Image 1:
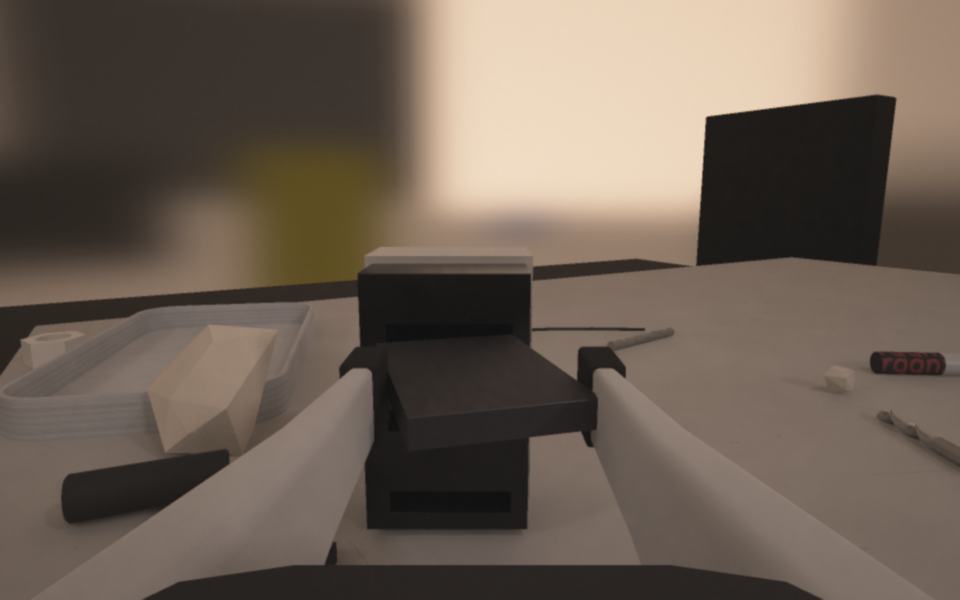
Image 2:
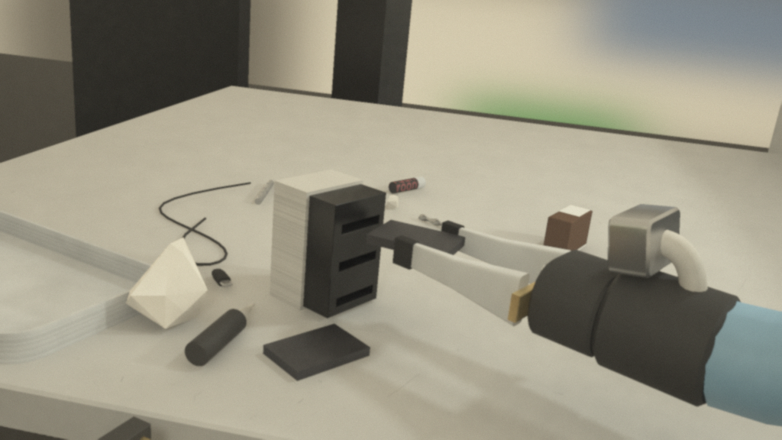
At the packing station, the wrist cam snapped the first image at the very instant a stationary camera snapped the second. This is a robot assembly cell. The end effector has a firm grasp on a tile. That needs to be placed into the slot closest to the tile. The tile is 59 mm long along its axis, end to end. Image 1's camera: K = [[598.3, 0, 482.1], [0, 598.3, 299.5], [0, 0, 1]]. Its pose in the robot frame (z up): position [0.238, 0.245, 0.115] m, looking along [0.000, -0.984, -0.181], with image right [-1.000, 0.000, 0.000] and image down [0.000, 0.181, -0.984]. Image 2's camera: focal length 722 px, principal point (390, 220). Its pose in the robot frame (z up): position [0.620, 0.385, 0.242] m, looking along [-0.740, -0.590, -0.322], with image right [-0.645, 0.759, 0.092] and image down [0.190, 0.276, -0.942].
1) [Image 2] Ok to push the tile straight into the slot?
No. Tilt the tile's rear end 6.8° down in the image and 14.0° toward the camera, pivoting on its leading end. Then push it straight in.
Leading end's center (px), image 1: (446, 349)
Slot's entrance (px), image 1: (448, 336)
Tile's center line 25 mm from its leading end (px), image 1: (467, 374)
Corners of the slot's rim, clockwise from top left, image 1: (384, 325), (512, 325), (512, 347), (385, 347)
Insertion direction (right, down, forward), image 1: [0.00, -0.18, 0.98]
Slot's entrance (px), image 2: (361, 224)
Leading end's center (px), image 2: (378, 230)
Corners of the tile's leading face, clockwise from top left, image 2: (366, 234), (390, 219), (389, 228), (365, 243)
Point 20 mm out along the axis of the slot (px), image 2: (381, 232)
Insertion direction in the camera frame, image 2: [-0.76, -0.28, 0.59]
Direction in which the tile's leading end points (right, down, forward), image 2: [-0.90, -0.21, 0.37]
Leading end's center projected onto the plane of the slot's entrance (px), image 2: (361, 224)
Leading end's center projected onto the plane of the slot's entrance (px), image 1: (449, 336)
